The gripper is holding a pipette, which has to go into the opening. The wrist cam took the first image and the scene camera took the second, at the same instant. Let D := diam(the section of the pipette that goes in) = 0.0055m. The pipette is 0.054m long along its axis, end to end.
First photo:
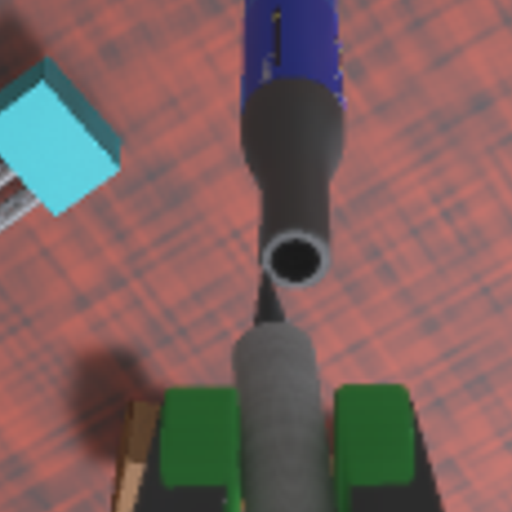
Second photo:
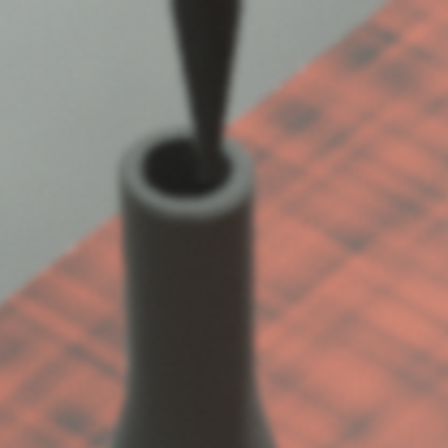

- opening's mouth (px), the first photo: (295, 260)
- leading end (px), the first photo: (265, 274)
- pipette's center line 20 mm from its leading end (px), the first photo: (275, 368)
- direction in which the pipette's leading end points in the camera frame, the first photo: [-0.07, -0.54, 0.84]
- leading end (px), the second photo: (209, 177)
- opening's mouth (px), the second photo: (186, 168)
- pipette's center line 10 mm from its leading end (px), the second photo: (207, 50)
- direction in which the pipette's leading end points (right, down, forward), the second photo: [-0.06, 0.62, 0.78]
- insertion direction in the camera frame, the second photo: [-0.06, 0.57, 0.82]
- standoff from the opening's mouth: 2.3 mm
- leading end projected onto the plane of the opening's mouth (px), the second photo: (210, 204)
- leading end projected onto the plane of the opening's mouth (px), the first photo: (265, 265)
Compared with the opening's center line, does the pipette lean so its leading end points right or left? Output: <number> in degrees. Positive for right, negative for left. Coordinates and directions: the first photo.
-3
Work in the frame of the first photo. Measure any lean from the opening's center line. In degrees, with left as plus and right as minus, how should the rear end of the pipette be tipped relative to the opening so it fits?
+3°
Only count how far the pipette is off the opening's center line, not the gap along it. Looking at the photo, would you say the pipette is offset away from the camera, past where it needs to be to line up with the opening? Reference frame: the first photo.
Yes
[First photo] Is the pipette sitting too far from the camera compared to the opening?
Yes
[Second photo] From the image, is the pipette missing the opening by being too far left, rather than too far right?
No
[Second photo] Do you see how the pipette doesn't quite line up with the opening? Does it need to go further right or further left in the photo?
It needs to go further left.
